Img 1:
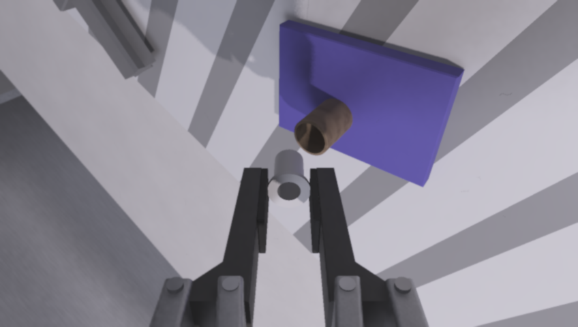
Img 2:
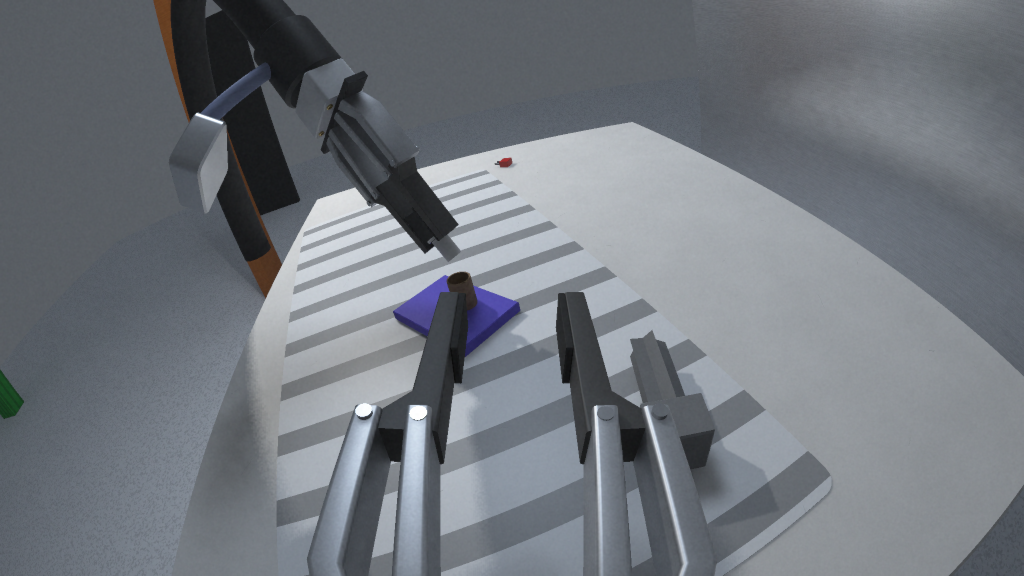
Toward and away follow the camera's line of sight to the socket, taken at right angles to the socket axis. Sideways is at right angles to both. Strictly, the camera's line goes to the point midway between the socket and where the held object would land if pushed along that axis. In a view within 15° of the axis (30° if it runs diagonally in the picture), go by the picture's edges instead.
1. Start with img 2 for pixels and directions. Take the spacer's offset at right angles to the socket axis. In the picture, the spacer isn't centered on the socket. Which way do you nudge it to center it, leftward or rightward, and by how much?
Leftward, 1.7 mm

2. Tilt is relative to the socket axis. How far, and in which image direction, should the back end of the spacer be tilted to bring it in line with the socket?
23.4° to the right

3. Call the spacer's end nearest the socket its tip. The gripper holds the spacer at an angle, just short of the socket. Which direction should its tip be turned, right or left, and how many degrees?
Left, 23.4 degrees

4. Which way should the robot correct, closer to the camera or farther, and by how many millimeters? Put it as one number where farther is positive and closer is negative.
-1.3 mm

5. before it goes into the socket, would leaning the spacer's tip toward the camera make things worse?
yes

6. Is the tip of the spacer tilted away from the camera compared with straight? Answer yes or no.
no
